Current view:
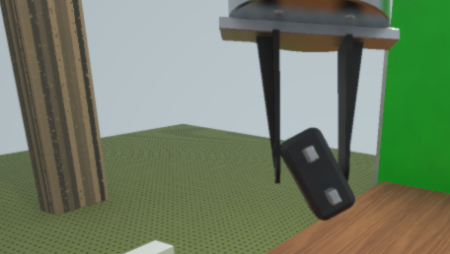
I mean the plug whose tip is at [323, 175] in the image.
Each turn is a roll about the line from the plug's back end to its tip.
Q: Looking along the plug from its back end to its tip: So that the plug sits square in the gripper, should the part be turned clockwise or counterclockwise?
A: counterclockwise

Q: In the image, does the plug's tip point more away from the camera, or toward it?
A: toward

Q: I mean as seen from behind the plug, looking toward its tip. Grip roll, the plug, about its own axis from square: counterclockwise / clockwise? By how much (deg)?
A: clockwise, 28.6°

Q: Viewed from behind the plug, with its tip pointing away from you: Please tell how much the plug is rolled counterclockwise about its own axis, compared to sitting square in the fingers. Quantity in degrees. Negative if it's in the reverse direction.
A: -28.6
